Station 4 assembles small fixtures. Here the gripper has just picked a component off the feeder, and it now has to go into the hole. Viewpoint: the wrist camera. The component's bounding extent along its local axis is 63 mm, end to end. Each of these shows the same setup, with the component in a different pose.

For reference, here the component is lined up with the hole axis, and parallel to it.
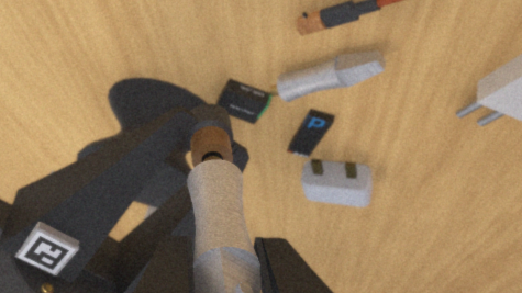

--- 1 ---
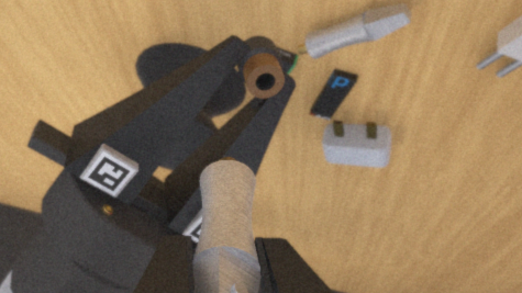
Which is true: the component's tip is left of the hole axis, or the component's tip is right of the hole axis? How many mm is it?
18.6 mm left
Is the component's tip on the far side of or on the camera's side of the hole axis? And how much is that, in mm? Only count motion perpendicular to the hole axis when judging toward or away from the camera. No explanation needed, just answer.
7.3 mm to the far side
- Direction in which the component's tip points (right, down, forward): [0.16, -0.59, 0.79]
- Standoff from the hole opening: 32.8 mm

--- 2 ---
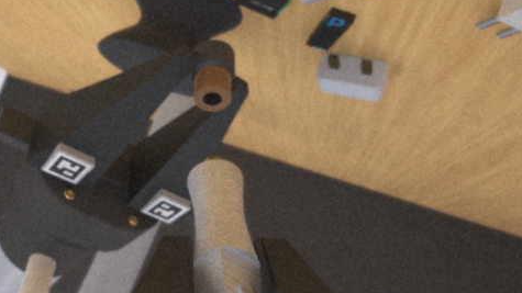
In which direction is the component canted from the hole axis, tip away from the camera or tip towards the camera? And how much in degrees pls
18° away
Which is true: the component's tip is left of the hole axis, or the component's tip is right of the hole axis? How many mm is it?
0.6 mm right
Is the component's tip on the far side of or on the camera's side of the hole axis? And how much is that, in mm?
1.4 mm to the camera's side
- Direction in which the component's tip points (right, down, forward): [0.05, -0.60, 0.80]
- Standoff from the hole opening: 29.6 mm

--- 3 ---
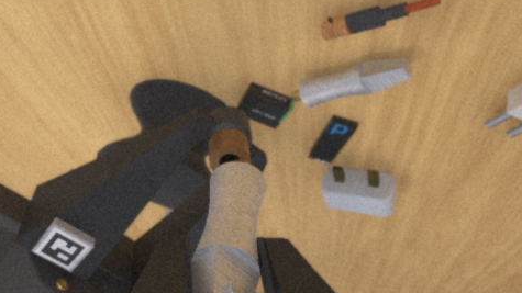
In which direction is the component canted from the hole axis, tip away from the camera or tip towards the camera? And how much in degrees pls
2° away
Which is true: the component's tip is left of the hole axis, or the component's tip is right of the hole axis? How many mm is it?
3.2 mm right
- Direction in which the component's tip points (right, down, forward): [0.26, -0.57, 0.78]
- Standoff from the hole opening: 2.5 mm

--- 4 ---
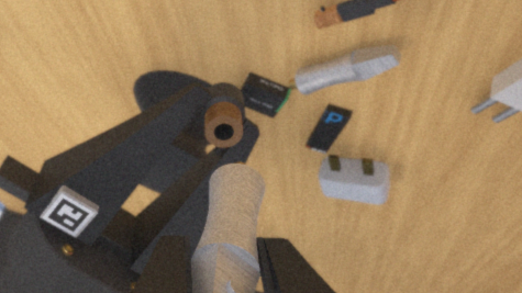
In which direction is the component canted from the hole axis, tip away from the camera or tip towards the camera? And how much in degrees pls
3° away
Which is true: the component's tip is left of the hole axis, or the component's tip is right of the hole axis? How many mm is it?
4.2 mm right
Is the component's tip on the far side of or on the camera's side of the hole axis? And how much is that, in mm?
2.9 mm to the far side
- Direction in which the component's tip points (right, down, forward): [0.26, -0.54, 0.80]
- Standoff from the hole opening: 19.1 mm

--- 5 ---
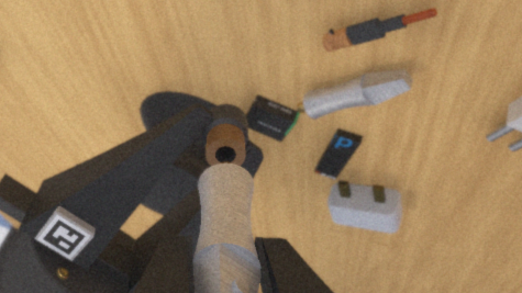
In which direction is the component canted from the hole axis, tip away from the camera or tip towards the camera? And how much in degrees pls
0°
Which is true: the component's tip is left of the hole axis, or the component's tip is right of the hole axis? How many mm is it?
0.1 mm right
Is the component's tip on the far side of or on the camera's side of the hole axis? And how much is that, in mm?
0.1 mm to the camera's side
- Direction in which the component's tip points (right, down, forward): [0.16, -0.55, 0.82]
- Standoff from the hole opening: 9.2 mm
